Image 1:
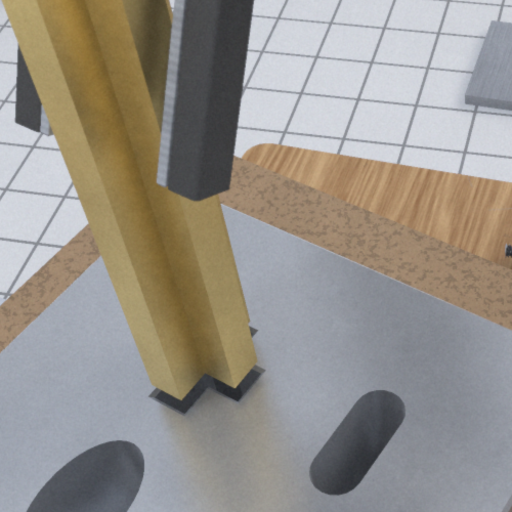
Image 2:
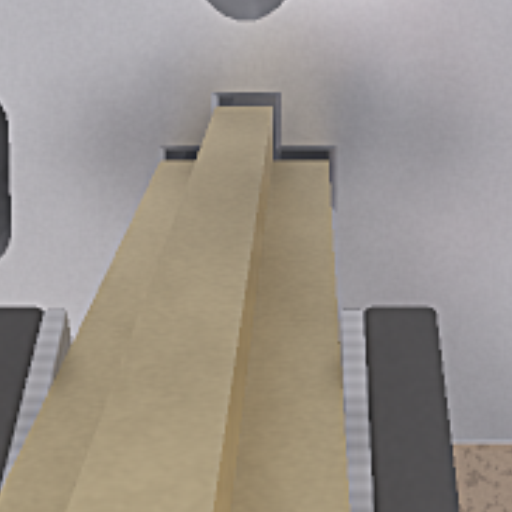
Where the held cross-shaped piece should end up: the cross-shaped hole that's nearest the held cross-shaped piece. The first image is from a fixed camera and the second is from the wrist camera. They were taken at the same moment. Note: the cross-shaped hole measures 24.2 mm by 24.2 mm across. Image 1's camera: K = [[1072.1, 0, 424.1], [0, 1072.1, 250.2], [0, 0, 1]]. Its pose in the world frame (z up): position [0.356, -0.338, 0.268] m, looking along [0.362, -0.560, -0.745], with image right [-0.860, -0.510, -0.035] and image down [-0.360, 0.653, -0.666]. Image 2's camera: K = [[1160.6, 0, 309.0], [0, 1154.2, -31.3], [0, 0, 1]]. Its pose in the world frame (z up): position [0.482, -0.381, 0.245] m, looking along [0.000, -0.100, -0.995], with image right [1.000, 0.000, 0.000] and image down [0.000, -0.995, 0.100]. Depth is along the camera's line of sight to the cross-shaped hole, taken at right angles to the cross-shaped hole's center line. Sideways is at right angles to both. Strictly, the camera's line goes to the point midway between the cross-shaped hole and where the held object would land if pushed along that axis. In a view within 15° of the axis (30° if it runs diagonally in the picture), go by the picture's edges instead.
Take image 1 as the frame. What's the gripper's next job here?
It's lined up and straight, so slide it straight in.
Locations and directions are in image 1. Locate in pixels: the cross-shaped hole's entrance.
[204, 362]
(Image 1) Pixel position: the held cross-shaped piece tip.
[202, 352]
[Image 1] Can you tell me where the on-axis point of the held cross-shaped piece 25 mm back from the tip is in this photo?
[178, 276]
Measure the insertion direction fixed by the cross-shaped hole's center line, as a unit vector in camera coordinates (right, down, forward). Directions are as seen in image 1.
[0.03, 0.67, 0.74]
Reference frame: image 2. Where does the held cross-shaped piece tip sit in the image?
[244, 187]
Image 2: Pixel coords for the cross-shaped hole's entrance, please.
[246, 179]
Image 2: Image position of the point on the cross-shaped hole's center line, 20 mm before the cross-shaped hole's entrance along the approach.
[238, 222]
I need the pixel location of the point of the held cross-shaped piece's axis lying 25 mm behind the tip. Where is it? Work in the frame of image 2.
[233, 247]
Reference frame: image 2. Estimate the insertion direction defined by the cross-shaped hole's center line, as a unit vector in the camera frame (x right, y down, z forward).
[0.00, -0.10, 0.99]
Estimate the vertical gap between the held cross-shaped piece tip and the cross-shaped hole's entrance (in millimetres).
3.7 mm
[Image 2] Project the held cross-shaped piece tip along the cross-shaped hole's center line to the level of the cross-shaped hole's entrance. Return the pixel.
[246, 180]
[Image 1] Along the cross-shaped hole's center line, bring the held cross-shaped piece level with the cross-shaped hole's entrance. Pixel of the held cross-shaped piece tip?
[205, 362]
